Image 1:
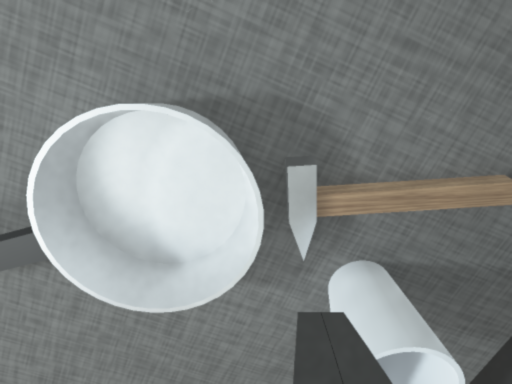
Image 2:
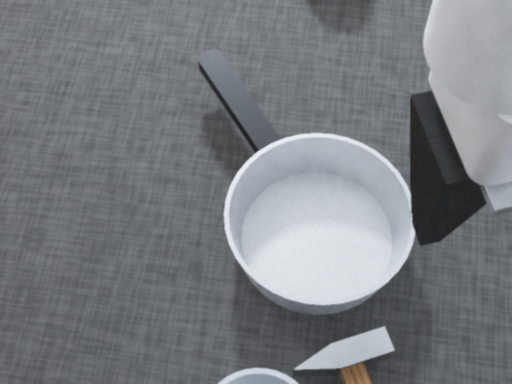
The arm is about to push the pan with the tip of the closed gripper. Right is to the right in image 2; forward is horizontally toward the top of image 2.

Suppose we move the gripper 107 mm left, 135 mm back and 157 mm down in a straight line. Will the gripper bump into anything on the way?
Yes.
